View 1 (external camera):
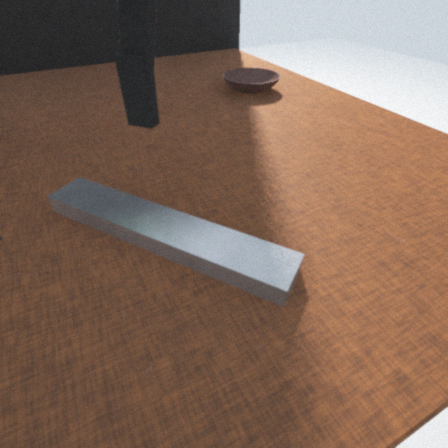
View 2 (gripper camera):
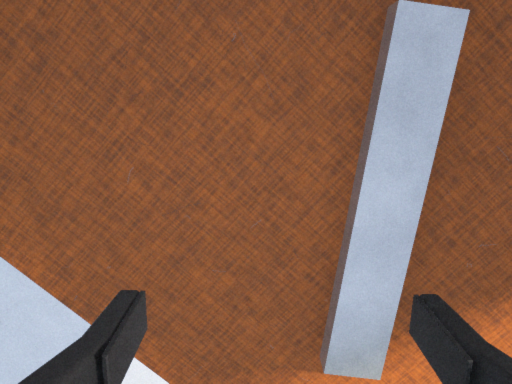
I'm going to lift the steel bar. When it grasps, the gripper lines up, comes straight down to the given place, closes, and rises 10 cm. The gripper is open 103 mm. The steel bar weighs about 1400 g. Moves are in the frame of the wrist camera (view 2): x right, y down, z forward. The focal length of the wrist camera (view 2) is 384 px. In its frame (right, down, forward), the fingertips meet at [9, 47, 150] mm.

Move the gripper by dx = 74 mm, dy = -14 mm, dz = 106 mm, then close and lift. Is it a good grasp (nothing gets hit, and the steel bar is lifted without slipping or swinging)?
No.

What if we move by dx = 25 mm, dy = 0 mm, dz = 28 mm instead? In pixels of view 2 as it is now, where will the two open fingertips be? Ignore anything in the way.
[218, 291] and [440, 294]

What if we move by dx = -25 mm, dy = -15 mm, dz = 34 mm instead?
[115, 256] and [330, 259]
